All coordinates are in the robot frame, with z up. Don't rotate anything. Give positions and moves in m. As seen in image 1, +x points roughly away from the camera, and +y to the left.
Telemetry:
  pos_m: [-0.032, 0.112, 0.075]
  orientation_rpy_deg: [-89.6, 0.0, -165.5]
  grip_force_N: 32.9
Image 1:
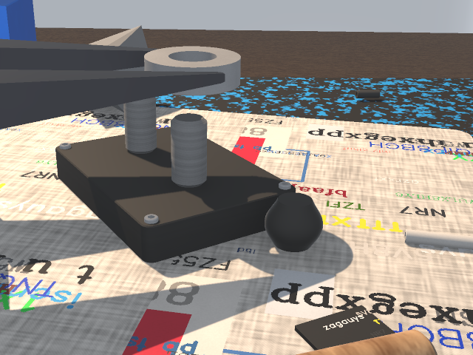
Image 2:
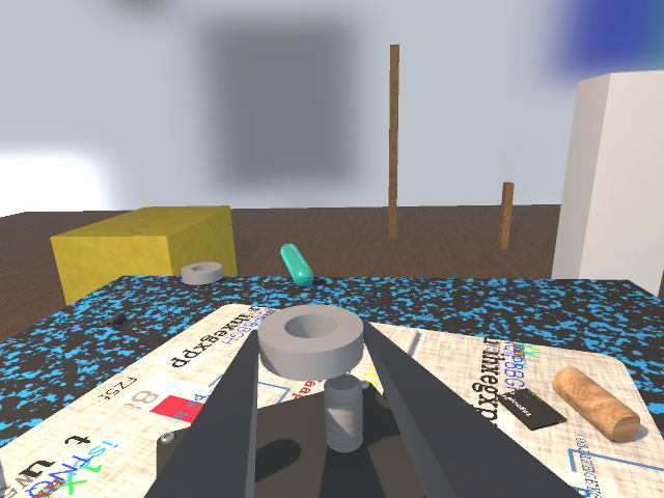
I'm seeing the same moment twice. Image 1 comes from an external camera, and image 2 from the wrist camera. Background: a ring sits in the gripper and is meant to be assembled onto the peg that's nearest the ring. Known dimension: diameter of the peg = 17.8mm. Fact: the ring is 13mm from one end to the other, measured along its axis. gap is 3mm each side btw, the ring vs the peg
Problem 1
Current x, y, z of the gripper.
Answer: [-0.032, 0.112, 0.075]
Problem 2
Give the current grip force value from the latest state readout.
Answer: 32.9 N
